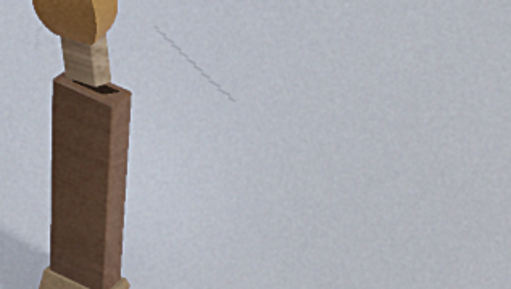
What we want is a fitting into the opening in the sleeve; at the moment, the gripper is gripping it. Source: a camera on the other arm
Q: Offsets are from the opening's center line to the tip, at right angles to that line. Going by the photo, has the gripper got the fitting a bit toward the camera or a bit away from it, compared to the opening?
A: A bit away from the camera, 0.9 mm.
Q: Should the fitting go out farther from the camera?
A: No
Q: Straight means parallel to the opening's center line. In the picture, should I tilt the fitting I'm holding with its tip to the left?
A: Yes
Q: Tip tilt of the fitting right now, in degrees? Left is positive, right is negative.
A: -8°
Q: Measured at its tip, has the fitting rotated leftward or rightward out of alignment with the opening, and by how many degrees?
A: Rightward, 8°
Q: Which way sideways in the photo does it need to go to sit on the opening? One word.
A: right
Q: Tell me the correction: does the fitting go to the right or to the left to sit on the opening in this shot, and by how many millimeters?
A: To the right, 1.4 millimeters
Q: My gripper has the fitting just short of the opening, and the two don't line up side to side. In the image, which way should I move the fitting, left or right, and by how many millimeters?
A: Right, 1.4 mm
